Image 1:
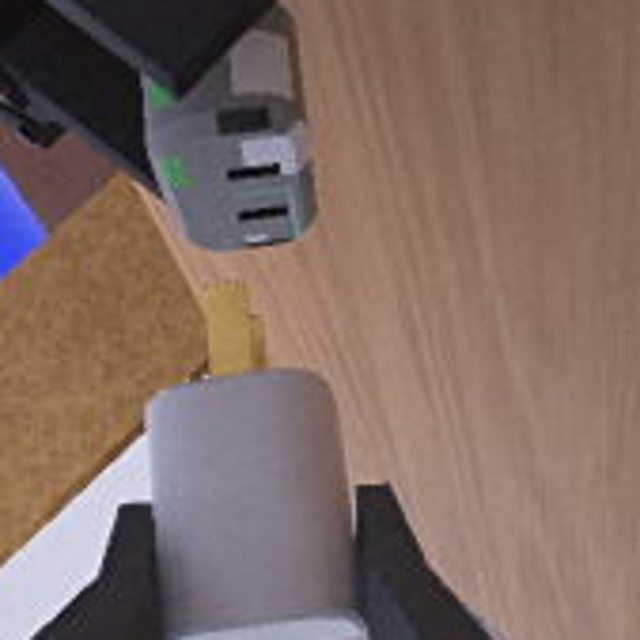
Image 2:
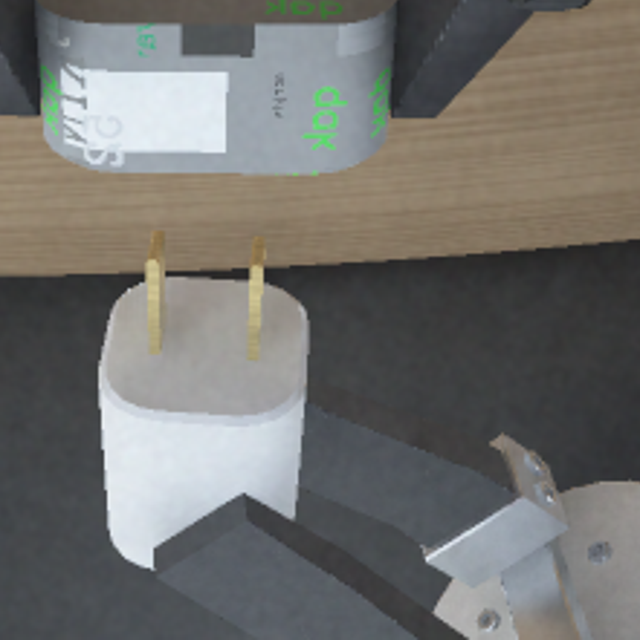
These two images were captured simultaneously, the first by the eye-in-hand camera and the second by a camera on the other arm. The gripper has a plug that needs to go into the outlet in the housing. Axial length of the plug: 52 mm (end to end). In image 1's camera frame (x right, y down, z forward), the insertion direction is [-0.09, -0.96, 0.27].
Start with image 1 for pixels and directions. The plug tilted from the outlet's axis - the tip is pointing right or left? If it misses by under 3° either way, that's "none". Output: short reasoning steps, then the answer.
Tip at (233, 301)
50 mm back along its center line: (266, 622)
If it were straight, that would be at (260, 623)
The difference has a component of 5.6 px right
At about 7.04 px/mm, that's 5.6 / 7.04 = 0.8 mm
Its back end leans asin(0.8 / 50) = 1° that way, so its tip points left
So: none

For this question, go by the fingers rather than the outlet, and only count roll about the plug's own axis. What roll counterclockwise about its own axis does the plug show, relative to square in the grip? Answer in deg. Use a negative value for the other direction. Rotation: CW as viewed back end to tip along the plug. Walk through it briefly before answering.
Across its tip, its midline runs from (213, 305) to (253, 298)
Square in the fingers, that would run from (212, 303) to (253, 299)
So it's rolled about 10° counterclockwise
So: 10

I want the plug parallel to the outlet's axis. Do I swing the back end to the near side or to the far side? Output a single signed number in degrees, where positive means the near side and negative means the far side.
0

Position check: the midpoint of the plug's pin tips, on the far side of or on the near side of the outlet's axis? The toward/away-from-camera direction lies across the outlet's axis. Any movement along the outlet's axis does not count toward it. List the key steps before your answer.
Image 1: tip at (233, 301), outlet at (258, 193)
Image 2: tip at (206, 248), outlet at (216, 108)
Let g be the gap along the axis, d the offset away from image 1's camera, and s the offset to the right in image 1
s ≈ -5.4 mm
In image 1 it looks 15.7 mm out along the axis: 0.86 g + 0.5 d + 0.01 s = 15.7
In image 2 it looks -1.0 mm across the axis (right is positive): -1.0 d - 0.08 s = -1.0
Solving: g = 17.5 mm, d = 1.4 mm
So: Far side

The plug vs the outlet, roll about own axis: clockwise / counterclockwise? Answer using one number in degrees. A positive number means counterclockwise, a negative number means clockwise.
4

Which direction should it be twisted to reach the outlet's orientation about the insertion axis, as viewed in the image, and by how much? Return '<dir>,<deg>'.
clockwise,4
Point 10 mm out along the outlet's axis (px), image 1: (264, 251)
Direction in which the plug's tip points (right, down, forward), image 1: [-0.10, -0.96, 0.28]
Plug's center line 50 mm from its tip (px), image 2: (204, 494)
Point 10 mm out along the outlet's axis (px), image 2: (215, 175)
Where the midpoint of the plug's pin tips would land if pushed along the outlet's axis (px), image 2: (207, 135)
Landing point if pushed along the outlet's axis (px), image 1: (224, 201)
